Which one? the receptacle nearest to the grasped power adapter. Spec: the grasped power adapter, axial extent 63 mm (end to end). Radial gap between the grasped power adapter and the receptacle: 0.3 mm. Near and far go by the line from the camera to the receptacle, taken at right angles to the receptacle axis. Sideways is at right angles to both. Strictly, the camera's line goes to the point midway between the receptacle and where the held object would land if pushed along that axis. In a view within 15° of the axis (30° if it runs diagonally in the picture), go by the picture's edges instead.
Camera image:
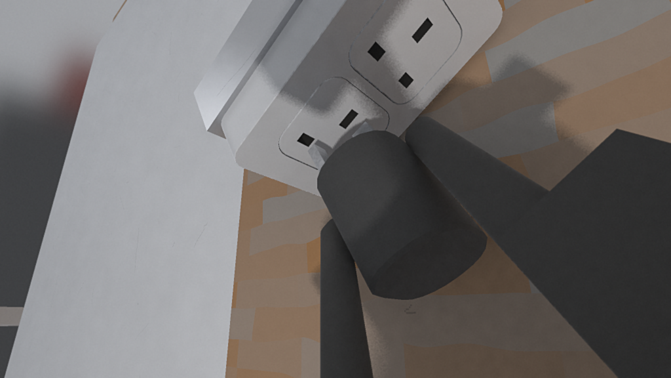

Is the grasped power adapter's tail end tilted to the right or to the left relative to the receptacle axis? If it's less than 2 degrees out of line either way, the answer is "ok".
left
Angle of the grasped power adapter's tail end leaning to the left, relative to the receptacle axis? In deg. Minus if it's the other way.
3
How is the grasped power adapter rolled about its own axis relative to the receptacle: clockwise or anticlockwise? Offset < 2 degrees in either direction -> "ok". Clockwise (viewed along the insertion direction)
ok
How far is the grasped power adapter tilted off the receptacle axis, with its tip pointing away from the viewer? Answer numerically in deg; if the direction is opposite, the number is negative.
-1
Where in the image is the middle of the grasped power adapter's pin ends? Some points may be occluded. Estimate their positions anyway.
(348, 142)
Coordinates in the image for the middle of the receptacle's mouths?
(337, 132)
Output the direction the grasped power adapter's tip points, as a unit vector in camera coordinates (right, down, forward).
[-0.39, -0.69, 0.61]
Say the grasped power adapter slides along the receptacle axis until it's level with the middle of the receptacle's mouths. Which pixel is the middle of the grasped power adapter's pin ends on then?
(339, 131)
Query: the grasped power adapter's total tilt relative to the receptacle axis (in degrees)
3 degrees
